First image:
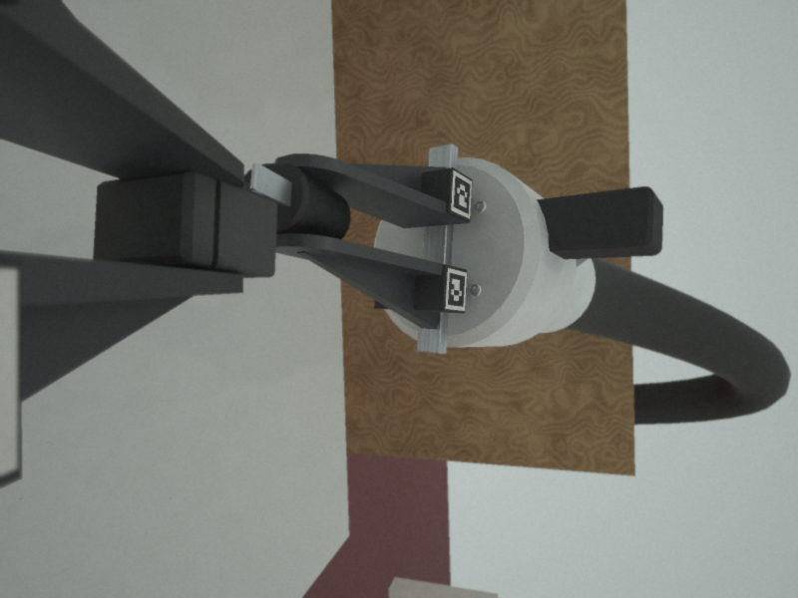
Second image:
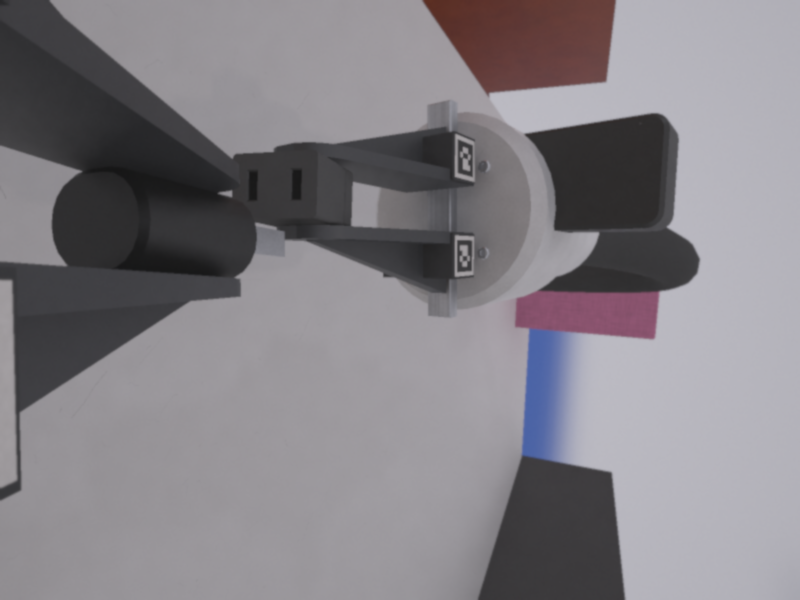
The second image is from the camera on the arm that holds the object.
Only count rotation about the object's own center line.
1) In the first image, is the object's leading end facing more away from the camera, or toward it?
toward
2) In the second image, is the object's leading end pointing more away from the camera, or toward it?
away
